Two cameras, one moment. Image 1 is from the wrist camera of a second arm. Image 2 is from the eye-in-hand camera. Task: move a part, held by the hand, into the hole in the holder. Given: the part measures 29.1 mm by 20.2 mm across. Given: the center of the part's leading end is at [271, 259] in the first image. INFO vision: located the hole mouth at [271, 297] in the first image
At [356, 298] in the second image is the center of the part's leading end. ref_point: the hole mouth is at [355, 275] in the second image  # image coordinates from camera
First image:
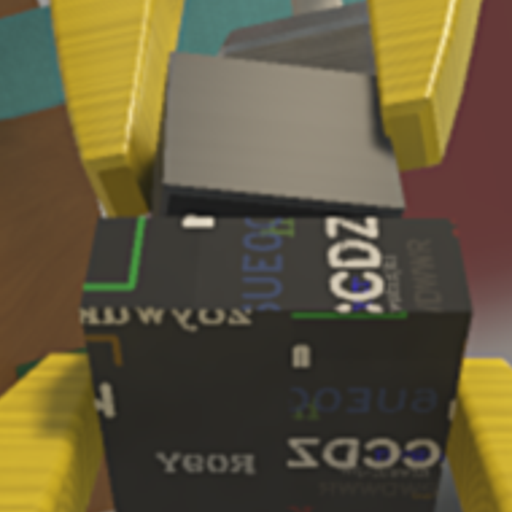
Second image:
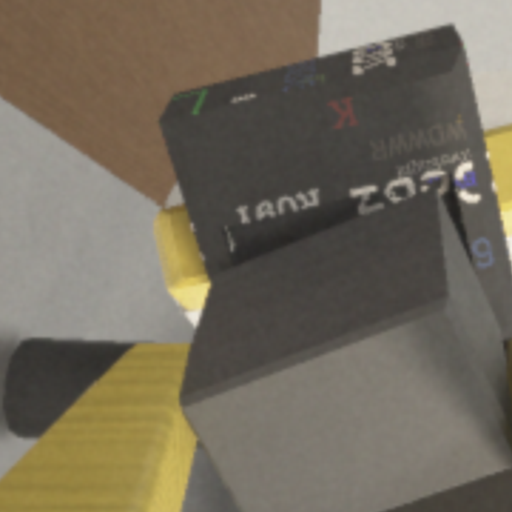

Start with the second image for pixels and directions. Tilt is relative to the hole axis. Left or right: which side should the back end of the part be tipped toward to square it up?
Right
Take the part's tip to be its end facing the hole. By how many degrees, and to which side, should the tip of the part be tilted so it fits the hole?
2° to the left
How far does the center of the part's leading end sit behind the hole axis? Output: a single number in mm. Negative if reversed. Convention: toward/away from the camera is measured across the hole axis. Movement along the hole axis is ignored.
0.2
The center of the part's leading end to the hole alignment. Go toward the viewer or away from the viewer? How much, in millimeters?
toward, 0.2 mm
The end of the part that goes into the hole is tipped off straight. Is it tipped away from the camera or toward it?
toward
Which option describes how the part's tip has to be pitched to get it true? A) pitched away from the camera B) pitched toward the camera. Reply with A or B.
A
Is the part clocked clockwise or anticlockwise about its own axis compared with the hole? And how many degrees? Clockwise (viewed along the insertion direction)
anticlockwise, 10 deg
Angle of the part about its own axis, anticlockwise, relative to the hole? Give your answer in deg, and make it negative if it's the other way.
10
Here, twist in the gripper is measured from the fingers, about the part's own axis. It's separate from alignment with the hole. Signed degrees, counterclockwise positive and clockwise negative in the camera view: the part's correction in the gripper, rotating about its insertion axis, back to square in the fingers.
-23°
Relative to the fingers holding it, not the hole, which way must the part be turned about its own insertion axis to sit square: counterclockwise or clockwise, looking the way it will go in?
Clockwise
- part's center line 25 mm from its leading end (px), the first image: [263, 131]
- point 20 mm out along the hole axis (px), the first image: [271, 189]
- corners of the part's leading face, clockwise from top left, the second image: [222, 275], [431, 191], [490, 320], [288, 396]
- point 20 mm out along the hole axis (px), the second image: [358, 349]
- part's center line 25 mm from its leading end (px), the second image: [351, 417]
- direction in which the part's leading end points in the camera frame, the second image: [0.04, -0.39, 0.92]
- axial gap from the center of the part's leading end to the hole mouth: 6.3 mm
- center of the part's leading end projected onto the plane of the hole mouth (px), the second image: [356, 277]
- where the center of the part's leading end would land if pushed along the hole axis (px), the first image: [271, 296]
